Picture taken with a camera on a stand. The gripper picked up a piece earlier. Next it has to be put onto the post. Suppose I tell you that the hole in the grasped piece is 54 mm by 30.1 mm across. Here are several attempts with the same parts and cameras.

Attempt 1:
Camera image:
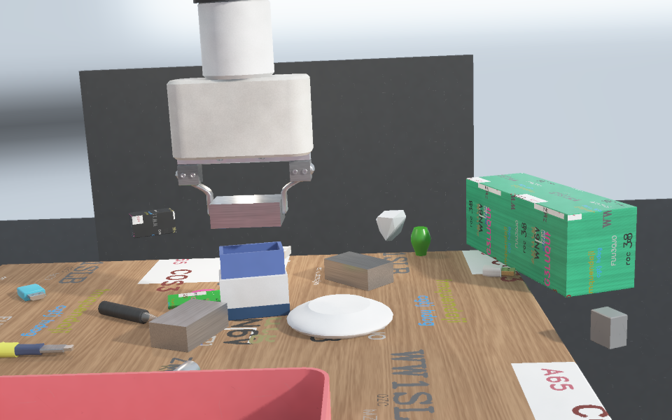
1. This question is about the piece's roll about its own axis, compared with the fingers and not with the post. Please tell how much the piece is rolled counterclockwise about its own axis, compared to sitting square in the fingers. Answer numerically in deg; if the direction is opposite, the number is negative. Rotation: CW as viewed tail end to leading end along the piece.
0.0
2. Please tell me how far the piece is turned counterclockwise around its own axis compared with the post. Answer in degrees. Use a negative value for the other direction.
-11.3
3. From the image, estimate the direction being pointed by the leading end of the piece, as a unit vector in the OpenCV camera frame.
[0.04, 0.98, 0.21]

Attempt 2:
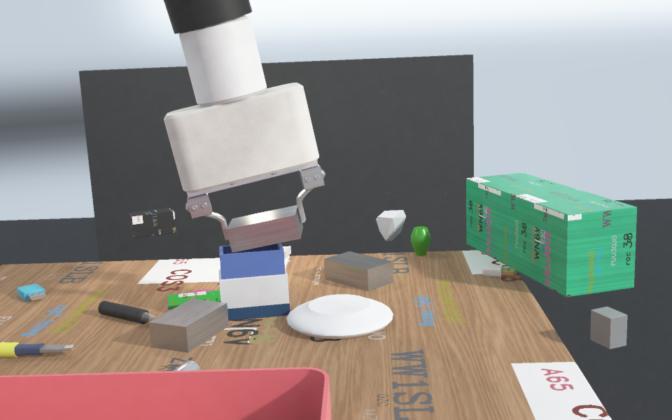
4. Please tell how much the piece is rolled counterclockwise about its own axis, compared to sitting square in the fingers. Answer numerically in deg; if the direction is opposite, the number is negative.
-10.5
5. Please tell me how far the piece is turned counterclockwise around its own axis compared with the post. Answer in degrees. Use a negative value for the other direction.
-10.5
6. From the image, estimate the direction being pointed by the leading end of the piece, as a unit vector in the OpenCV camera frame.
[0.22, 0.95, 0.24]

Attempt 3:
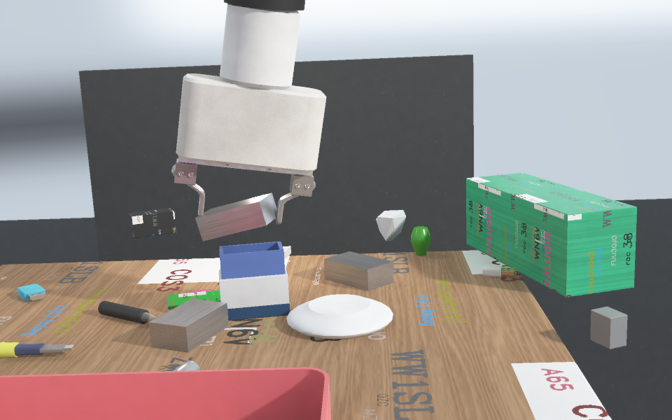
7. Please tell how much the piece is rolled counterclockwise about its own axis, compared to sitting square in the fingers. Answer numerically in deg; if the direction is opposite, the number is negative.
-24.2
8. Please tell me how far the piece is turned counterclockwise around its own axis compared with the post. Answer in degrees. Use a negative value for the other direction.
-22.3
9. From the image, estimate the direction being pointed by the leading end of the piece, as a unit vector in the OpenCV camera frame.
[0.28, 0.95, 0.16]

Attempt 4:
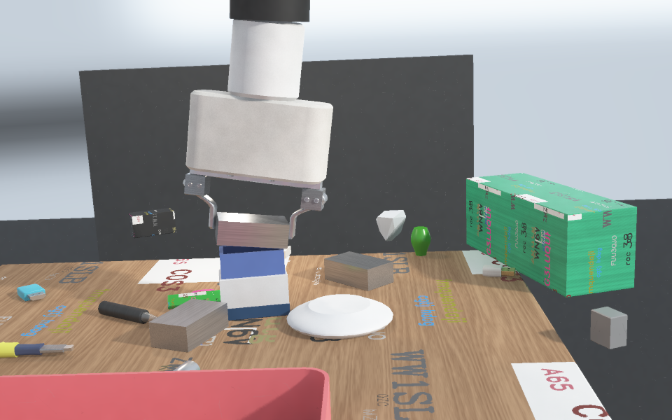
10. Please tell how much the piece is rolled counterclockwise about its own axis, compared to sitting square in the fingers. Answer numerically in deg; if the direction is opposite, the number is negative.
18.3
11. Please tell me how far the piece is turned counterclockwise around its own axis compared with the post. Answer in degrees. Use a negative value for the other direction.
1.6
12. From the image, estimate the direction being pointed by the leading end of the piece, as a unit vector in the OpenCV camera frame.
[-0.10, 0.98, 0.19]

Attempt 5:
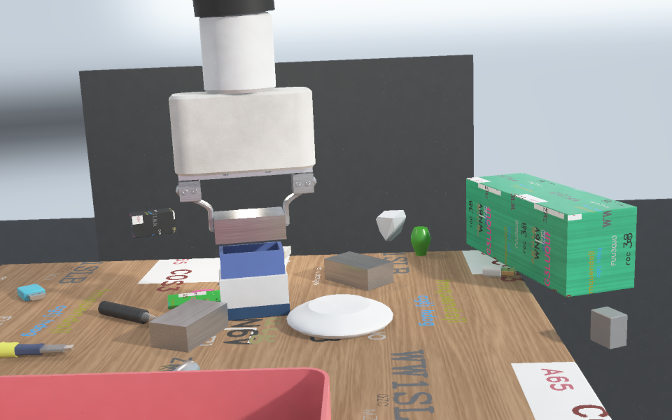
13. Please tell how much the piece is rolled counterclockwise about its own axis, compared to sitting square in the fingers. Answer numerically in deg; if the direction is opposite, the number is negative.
0.0
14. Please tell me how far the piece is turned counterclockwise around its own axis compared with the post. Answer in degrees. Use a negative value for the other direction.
0.0
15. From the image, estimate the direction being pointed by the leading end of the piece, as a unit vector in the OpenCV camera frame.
[0.04, 0.98, 0.21]
